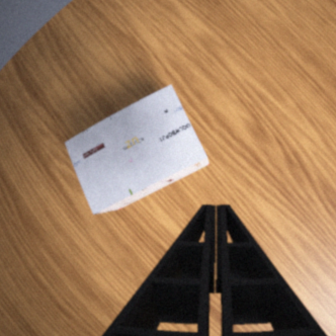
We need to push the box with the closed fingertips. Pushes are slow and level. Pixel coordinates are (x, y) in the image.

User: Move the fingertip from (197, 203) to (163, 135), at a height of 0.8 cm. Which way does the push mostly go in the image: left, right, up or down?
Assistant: up

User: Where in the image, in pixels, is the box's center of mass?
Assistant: (140, 154)

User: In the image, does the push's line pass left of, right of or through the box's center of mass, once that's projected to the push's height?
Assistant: Right of it

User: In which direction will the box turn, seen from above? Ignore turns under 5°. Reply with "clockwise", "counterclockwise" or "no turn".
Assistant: counterclockwise
